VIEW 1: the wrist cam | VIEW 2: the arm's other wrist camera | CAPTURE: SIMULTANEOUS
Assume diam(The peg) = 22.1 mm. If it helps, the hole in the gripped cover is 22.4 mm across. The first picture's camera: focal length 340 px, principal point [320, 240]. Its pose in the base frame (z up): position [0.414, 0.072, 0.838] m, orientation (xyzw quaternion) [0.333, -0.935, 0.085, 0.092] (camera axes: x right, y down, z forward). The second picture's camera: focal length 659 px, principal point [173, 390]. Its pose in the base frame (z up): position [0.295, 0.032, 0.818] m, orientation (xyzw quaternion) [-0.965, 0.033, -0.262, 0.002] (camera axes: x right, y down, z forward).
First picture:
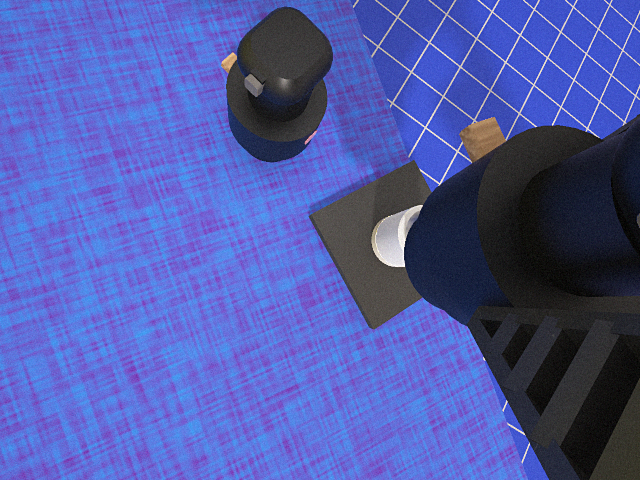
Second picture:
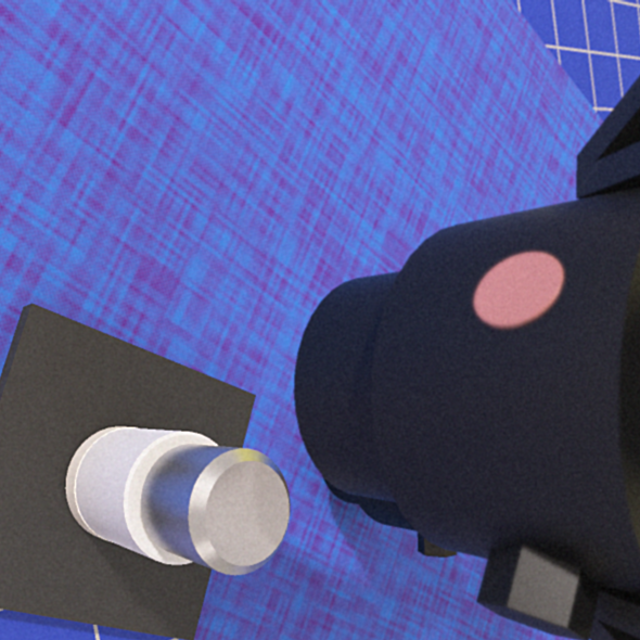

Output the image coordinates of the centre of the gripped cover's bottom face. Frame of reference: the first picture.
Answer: [453, 257]
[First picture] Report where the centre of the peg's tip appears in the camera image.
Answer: [456, 228]
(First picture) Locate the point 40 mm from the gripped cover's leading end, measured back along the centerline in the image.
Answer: [577, 228]
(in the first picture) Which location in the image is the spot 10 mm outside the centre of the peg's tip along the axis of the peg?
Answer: [473, 224]
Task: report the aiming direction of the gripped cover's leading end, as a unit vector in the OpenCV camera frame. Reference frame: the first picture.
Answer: [-0.19, 0.18, 0.96]
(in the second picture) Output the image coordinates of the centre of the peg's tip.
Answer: [248, 513]
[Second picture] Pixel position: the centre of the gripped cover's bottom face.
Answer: [369, 386]
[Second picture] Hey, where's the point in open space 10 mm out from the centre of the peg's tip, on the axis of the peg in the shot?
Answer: [286, 521]
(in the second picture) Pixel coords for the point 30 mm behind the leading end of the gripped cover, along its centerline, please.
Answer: [593, 389]
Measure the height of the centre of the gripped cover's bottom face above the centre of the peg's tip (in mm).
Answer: 23 mm
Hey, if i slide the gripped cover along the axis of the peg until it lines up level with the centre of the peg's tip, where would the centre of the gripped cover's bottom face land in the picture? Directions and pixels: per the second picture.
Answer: [269, 390]
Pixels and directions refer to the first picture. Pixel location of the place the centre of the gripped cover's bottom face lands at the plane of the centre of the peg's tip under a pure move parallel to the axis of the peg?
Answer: [414, 260]
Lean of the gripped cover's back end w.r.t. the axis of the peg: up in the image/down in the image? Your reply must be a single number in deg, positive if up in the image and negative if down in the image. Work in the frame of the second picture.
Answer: -1
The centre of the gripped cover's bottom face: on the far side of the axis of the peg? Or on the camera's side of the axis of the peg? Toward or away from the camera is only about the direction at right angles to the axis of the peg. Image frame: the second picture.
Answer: far side
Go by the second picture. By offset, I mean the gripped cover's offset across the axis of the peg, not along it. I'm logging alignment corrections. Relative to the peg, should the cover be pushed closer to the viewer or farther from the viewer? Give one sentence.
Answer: It should be pushed closer to the viewer.
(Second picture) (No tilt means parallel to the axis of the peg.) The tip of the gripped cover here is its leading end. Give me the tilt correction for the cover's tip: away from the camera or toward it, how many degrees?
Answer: Away from the camera, 5°
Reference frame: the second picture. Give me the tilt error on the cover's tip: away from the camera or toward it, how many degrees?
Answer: Toward the camera, 5°
